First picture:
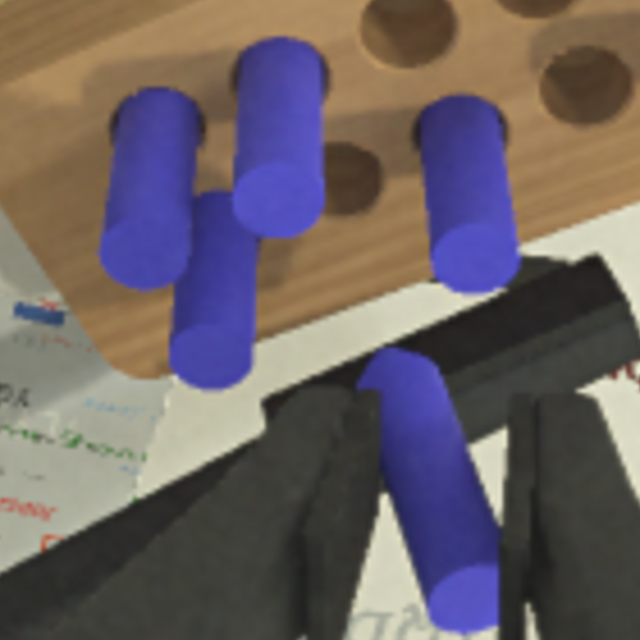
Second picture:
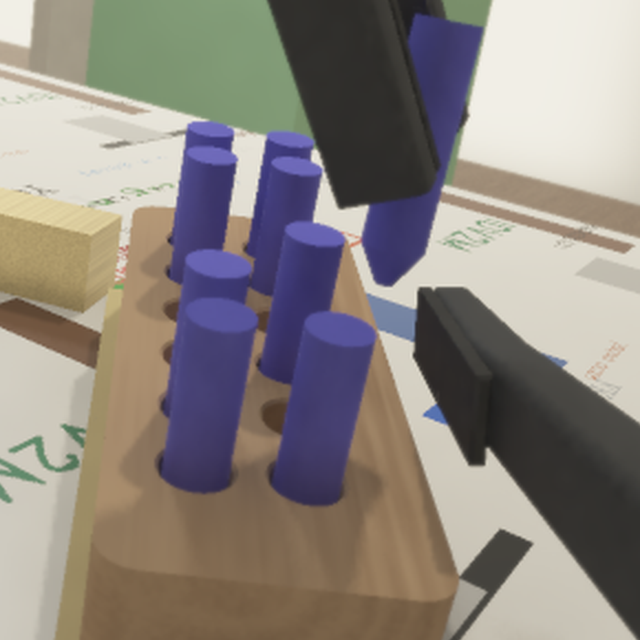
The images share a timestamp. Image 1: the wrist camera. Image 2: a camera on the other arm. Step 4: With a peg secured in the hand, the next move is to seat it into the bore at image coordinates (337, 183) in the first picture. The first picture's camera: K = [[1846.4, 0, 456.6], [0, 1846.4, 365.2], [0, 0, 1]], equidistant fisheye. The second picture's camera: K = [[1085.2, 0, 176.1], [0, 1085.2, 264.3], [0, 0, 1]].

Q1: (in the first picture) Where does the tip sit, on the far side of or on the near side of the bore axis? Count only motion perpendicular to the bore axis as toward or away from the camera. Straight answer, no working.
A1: Far side
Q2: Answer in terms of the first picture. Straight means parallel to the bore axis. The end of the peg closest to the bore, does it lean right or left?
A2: It leans left.
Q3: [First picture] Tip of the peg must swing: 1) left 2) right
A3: 2
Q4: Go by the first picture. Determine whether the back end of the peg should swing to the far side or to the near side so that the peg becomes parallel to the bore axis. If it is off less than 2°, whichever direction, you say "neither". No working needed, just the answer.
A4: neither
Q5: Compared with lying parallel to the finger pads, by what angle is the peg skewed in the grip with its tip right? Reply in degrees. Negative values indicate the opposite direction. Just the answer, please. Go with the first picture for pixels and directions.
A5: -17
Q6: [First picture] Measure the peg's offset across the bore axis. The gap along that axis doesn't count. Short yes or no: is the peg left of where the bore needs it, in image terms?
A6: No
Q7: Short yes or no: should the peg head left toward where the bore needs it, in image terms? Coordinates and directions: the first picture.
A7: Yes
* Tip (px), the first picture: (386, 356)
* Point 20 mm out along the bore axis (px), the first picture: (340, 311)
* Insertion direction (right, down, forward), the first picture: [-0.07, -0.64, 0.77]
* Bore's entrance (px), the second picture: (297, 418)
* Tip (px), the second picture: (383, 284)
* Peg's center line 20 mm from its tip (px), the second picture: (424, 119)
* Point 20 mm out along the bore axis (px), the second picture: (327, 275)
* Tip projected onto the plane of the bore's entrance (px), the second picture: (351, 419)
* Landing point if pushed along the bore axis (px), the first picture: (379, 232)
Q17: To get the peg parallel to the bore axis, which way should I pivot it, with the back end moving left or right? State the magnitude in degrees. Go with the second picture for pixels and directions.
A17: 1° left
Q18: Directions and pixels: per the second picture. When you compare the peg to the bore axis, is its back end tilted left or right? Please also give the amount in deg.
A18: 1° right
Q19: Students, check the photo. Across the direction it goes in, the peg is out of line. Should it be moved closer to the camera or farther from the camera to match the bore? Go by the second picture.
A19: Closer
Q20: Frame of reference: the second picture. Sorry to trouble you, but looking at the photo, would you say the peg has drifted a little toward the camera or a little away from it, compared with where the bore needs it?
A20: away
